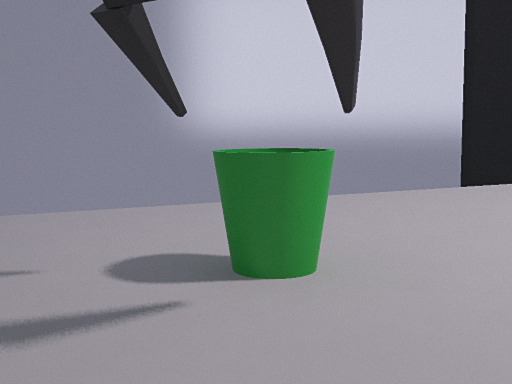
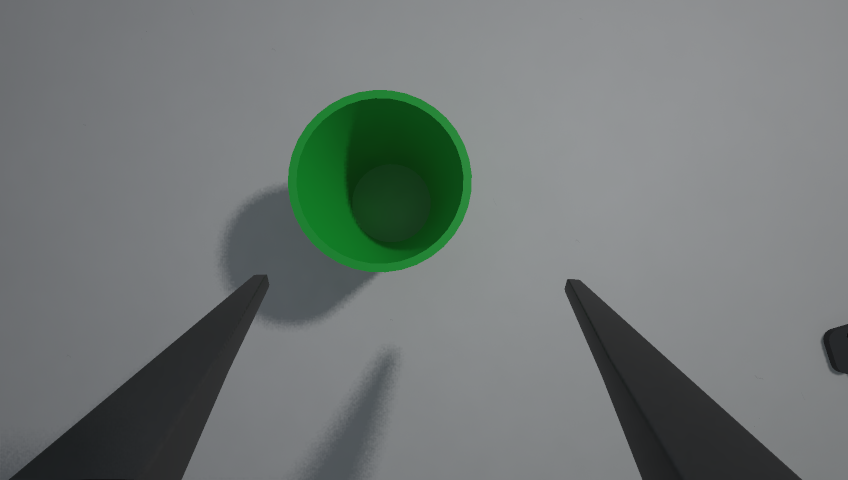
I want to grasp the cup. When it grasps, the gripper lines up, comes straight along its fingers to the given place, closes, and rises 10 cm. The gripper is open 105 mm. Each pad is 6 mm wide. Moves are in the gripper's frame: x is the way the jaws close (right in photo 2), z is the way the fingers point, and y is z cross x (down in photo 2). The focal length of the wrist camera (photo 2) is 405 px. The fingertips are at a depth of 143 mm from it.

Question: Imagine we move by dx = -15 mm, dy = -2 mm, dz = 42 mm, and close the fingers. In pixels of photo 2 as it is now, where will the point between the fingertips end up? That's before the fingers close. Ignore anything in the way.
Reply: (384, 216)

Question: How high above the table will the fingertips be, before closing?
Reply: 63 mm

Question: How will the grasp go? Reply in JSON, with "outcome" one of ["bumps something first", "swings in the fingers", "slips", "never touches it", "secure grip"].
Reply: {"outcome": "secure grip"}

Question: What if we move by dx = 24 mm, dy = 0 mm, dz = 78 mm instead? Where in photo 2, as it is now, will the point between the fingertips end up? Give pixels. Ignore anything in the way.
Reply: (465, 187)

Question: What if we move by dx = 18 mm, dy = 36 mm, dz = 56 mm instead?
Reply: (451, 268)

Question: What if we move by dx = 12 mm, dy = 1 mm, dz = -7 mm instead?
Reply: (453, 297)

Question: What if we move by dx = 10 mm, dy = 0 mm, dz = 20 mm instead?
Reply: (443, 251)
